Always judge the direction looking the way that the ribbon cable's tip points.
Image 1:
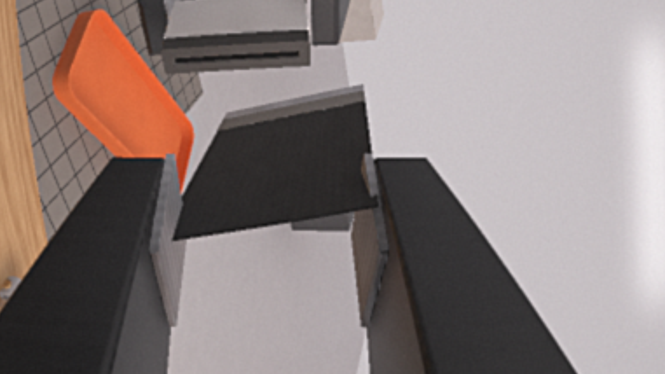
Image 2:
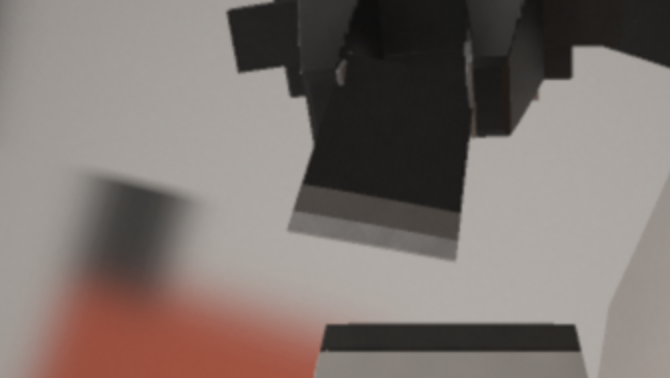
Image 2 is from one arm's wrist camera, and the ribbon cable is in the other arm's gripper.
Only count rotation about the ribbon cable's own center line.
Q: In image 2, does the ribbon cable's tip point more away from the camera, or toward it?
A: Toward

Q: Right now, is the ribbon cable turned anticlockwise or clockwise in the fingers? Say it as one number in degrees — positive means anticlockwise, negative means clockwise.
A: +15
